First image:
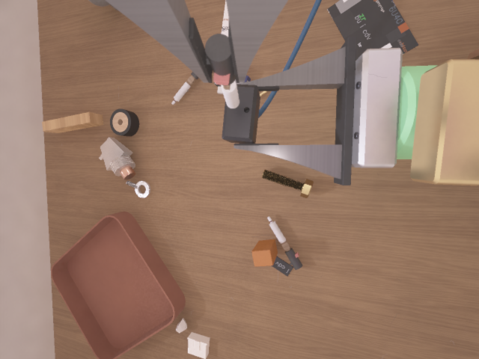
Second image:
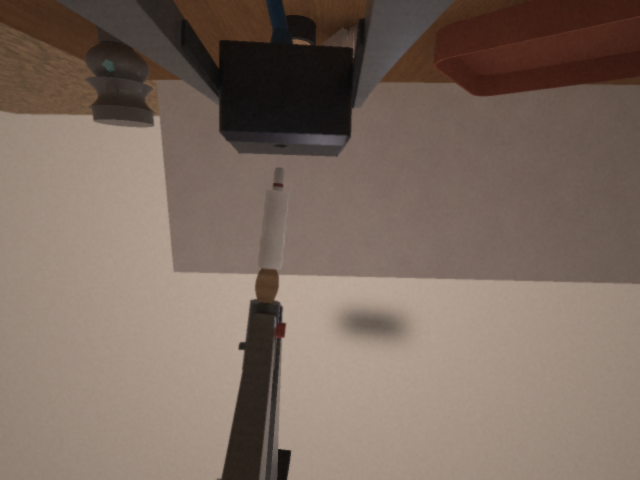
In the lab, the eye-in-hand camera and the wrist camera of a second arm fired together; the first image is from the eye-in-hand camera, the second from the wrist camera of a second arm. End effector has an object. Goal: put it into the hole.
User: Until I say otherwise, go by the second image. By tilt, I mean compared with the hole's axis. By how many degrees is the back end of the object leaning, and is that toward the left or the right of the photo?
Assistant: 5.4°, toward the left.
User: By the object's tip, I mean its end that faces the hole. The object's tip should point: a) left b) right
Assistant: a
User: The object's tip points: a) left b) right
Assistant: b
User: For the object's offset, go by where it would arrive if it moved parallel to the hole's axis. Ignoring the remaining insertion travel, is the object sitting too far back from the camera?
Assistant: Yes.
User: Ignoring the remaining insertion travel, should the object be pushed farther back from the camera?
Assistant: No.
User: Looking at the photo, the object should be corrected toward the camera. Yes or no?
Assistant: Yes
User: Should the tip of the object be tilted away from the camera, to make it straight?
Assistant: No
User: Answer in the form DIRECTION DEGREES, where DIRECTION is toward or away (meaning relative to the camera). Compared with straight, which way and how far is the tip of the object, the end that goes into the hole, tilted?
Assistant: away 4.8
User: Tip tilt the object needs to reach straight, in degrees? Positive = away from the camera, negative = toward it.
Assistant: -4.8°
